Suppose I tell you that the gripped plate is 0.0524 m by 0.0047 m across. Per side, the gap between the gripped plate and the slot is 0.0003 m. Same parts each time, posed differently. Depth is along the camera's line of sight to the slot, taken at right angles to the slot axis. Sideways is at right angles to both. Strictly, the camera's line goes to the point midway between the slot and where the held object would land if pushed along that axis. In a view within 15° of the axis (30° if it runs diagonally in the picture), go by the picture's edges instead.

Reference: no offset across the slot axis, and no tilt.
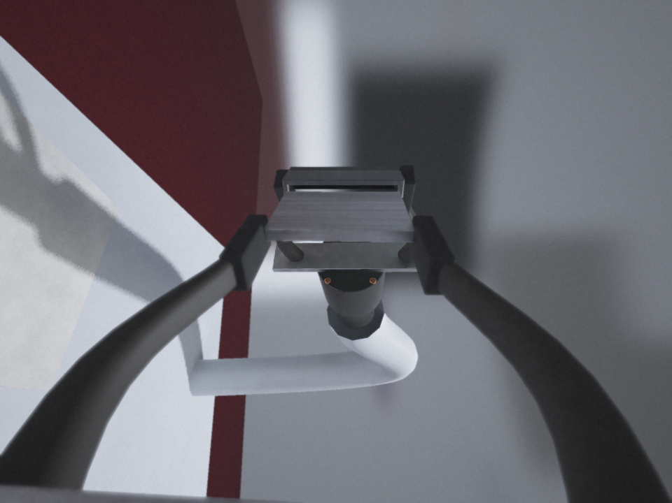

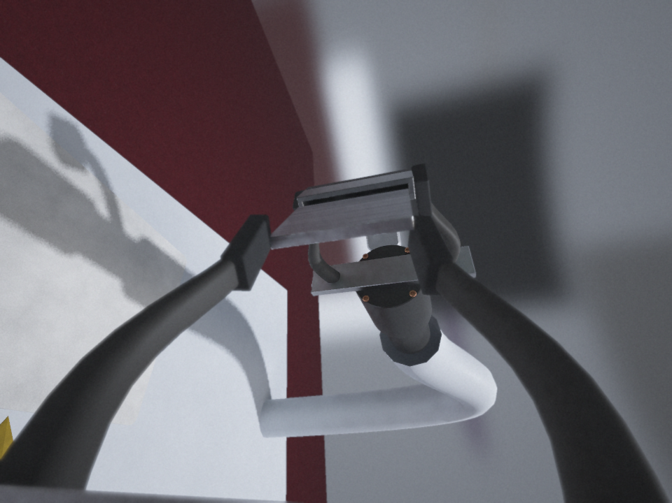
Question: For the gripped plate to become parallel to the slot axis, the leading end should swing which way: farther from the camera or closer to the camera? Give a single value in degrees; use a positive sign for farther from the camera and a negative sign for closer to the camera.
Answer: 0
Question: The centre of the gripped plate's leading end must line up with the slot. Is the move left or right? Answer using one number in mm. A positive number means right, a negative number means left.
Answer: 0
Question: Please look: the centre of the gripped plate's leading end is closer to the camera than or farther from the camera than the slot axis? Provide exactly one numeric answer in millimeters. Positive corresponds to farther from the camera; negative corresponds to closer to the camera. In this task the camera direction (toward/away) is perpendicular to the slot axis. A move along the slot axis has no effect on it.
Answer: 0
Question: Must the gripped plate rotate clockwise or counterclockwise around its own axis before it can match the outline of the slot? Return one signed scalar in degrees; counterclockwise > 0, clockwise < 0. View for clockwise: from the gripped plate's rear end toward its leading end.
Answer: 0
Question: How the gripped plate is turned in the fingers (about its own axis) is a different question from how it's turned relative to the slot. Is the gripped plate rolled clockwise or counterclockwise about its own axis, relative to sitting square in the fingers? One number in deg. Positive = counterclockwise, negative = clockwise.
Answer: 12
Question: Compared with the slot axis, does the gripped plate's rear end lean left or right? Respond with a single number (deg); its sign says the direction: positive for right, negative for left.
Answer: 0
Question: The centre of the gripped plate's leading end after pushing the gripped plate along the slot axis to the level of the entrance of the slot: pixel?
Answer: x=353, y=198
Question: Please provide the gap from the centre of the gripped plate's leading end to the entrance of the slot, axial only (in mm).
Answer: 9

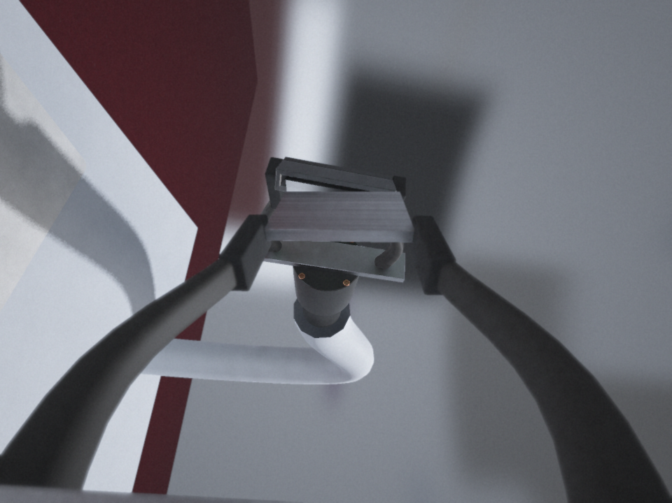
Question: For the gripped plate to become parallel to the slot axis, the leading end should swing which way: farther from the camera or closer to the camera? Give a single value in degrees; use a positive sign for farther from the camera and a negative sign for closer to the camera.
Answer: 0
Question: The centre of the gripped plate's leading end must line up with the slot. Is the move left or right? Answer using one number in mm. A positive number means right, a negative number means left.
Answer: -4
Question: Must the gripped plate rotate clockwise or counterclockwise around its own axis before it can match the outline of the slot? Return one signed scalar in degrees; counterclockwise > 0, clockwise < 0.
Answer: -11
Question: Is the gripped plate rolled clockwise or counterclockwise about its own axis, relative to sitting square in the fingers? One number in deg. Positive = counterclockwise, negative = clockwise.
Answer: 0
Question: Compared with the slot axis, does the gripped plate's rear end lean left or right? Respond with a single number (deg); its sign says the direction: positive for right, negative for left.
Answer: 0
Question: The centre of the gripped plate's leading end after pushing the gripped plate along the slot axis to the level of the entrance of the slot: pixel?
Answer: x=342, y=190
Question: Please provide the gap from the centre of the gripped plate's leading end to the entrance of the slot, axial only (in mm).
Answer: 7

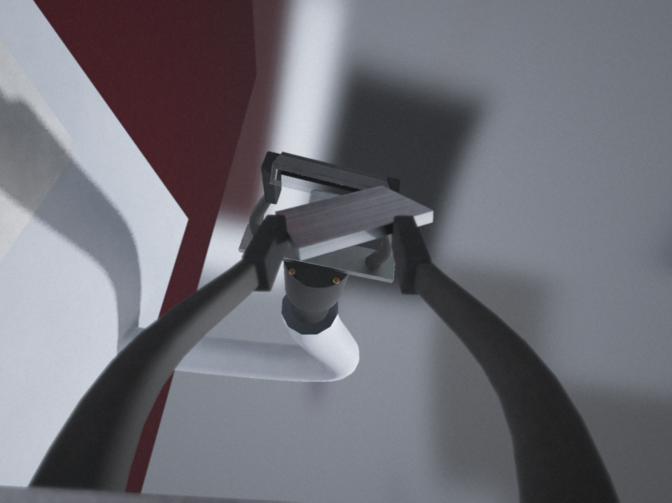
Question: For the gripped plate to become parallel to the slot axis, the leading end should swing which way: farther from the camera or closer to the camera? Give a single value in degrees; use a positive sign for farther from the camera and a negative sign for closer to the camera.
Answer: -9
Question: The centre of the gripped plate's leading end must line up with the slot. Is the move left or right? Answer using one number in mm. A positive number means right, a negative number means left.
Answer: -2
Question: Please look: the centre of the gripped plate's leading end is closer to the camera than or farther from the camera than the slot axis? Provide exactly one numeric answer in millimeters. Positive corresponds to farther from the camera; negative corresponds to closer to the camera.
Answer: 2
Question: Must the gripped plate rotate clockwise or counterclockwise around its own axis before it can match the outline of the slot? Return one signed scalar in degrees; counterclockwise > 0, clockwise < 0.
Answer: -20
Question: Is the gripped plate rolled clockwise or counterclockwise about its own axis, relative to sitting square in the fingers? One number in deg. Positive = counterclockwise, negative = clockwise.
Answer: 6
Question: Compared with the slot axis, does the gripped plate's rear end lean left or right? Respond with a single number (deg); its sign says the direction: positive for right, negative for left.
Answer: 23
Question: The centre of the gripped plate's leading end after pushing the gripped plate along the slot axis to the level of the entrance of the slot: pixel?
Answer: x=333, y=193
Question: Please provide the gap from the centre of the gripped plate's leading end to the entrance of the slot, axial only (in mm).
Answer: 12

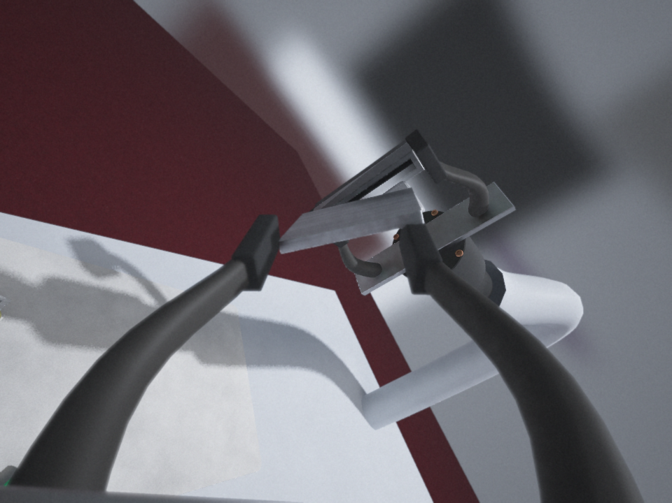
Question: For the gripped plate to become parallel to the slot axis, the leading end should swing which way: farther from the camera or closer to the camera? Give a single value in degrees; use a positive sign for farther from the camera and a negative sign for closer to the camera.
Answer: -8
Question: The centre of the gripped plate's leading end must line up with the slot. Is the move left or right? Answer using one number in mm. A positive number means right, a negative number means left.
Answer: 4
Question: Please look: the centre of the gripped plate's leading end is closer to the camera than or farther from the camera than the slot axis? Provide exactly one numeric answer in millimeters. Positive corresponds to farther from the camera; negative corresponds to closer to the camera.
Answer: 2
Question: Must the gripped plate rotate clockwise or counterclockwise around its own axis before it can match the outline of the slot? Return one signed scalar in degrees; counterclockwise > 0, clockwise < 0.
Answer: 21
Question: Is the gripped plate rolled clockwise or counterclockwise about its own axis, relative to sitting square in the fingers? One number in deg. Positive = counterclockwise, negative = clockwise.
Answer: 15
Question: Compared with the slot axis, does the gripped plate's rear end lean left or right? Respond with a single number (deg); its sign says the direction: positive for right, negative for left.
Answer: -5
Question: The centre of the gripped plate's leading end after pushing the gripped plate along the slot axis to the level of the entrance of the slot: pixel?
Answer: x=356, y=202
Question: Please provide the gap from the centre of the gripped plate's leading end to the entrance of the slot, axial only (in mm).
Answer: 4

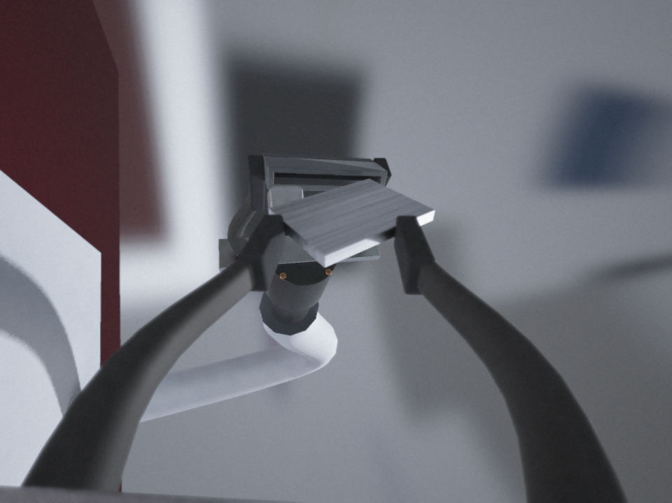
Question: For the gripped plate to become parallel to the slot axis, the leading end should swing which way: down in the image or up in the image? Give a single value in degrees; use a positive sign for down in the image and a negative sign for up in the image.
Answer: 2
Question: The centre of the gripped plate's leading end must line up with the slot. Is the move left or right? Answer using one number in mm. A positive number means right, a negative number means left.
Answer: 7
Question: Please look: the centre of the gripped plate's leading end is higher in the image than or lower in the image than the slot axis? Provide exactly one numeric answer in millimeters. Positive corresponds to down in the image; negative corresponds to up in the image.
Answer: 2
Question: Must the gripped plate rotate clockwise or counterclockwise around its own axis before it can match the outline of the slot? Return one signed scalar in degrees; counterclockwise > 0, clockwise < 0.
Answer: -8
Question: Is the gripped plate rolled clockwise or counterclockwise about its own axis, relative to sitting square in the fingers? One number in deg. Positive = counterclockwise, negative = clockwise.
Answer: -2
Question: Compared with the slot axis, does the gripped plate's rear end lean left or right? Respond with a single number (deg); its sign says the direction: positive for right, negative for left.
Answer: 20
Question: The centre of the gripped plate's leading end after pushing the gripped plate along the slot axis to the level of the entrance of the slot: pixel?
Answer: x=316, y=186
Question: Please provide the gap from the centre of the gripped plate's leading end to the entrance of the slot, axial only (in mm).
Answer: 13

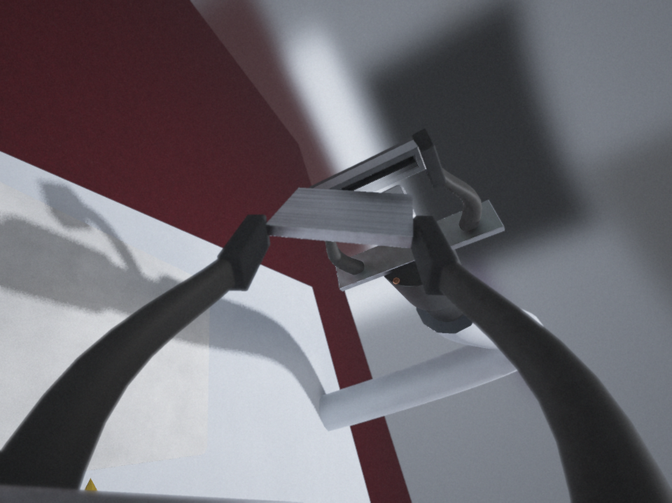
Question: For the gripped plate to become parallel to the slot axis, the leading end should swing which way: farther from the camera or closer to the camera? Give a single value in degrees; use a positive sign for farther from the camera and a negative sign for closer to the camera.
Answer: 2
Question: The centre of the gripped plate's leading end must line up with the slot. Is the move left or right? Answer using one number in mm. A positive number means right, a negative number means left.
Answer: 3
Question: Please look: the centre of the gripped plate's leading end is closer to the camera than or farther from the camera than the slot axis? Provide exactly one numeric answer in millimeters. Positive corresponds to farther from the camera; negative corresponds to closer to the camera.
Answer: 4
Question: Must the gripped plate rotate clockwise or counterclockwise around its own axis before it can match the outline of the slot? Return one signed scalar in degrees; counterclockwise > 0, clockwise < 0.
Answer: 26
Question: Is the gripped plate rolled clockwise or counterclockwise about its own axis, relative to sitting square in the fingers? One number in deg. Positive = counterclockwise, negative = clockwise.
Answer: 0
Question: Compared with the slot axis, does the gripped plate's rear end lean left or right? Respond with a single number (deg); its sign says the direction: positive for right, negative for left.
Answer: -7
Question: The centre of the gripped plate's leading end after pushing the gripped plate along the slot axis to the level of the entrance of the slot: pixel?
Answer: x=353, y=193
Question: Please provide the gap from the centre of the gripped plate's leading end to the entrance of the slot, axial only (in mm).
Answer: 3

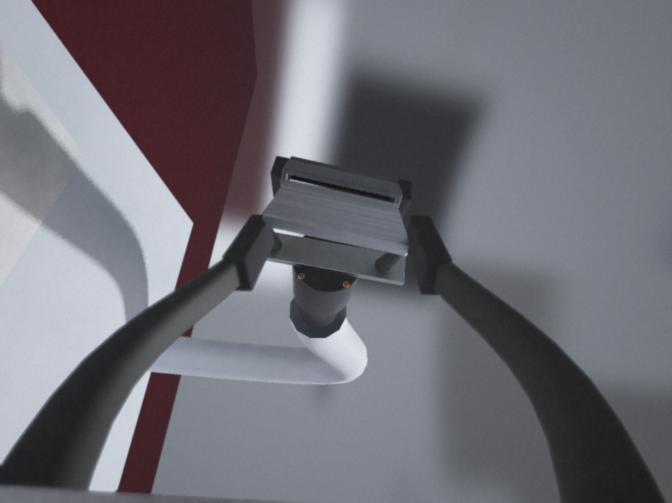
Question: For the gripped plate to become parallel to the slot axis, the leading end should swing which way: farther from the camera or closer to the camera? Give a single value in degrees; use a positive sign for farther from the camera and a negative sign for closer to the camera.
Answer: 0
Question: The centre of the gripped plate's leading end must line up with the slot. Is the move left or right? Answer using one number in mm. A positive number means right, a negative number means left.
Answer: 0
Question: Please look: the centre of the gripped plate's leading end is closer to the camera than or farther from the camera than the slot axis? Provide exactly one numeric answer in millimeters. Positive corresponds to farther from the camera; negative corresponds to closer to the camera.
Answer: 0
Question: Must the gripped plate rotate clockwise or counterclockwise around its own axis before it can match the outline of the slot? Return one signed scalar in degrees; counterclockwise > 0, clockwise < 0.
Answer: 0
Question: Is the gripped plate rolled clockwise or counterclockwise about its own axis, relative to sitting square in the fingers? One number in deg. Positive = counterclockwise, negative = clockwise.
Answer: -13
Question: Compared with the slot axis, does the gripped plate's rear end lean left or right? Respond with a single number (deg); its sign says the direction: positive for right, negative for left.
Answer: 0
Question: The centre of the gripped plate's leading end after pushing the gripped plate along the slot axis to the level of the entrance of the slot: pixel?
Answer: x=341, y=191
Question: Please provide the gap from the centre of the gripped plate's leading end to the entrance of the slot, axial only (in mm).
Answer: 6
